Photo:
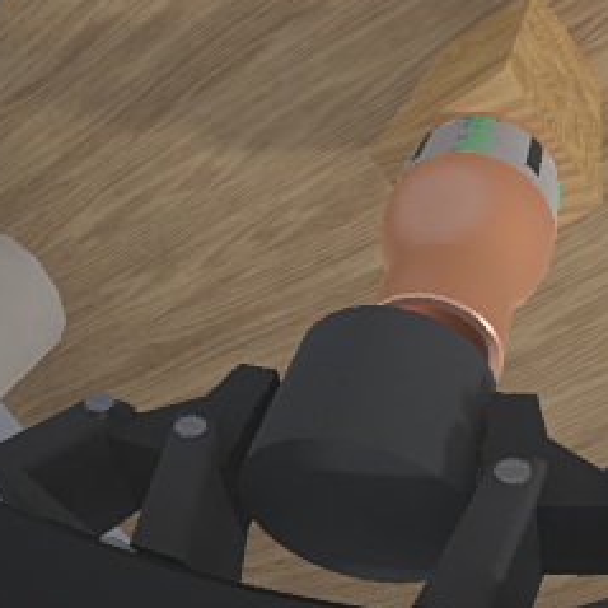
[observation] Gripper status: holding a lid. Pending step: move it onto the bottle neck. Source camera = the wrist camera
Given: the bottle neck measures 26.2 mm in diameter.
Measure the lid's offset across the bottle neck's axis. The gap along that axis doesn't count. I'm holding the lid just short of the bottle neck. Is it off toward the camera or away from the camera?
It's off toward the camera.
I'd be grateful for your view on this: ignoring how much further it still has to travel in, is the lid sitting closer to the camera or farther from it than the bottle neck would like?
closer
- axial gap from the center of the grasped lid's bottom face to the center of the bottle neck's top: 12.9 mm
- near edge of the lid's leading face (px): [418, 311]
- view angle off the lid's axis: 44 deg
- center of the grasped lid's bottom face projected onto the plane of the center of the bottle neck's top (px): [411, 338]
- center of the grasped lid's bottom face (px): [395, 381]
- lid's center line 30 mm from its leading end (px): [358, 514]
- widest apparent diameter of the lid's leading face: 204 px
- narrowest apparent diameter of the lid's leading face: 136 px
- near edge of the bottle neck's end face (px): [447, 302]
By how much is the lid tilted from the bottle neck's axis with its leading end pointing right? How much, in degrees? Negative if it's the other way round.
-2
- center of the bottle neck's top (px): [429, 353]
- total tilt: 3 deg
